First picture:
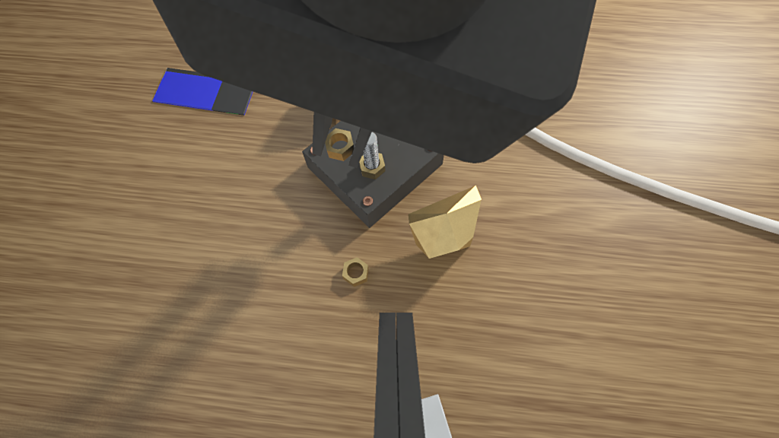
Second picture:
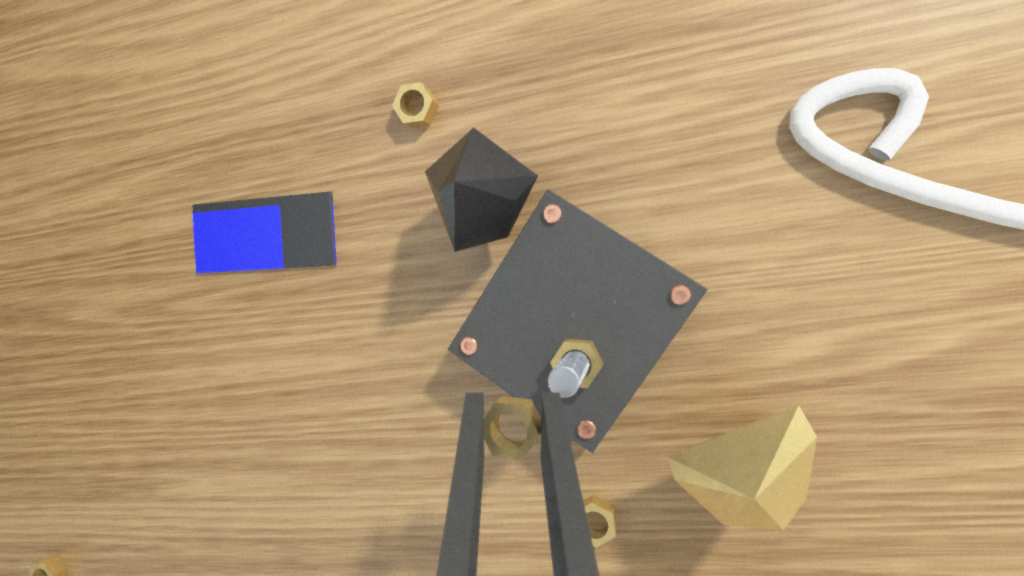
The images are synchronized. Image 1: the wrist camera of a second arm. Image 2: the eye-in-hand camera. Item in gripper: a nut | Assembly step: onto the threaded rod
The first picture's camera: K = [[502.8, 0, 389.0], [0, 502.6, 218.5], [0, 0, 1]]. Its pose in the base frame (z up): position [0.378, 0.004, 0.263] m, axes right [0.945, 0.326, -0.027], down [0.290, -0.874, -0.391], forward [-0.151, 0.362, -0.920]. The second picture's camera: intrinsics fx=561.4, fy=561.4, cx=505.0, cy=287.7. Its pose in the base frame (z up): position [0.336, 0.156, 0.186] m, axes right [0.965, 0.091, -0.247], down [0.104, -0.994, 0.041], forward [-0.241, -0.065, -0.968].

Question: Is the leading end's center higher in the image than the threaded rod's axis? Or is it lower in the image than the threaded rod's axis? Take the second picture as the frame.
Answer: lower

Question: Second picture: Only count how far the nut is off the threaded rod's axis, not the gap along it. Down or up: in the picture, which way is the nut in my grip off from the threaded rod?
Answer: down

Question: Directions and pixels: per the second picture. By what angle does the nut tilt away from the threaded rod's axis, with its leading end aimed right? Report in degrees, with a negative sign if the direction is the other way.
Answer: 2

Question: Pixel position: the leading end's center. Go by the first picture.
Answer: (340, 148)

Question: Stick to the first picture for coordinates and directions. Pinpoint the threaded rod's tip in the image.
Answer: (368, 137)

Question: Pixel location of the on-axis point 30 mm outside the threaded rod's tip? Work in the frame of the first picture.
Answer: (364, 101)

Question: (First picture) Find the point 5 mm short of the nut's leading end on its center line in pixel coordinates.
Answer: (339, 143)

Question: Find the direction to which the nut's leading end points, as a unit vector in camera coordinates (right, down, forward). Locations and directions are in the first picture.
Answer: [0.06, 0.40, 0.92]

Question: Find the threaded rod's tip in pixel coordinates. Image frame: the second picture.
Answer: (563, 382)

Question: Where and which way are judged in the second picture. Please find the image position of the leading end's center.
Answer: (516, 423)

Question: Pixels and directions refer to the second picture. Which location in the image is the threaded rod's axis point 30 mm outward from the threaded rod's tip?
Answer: (540, 413)

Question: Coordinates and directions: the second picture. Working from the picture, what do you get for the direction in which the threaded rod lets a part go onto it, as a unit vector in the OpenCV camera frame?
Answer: [0.25, -0.04, 0.97]

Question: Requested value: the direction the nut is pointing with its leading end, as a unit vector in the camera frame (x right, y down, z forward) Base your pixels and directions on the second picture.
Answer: [0.28, -0.04, 0.96]

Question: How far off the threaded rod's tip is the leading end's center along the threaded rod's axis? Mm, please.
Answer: 2.4 mm

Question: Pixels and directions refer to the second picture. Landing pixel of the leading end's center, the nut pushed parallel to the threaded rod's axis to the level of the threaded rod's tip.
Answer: (518, 420)

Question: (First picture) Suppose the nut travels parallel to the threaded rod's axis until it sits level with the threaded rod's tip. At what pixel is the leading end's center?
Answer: (341, 151)
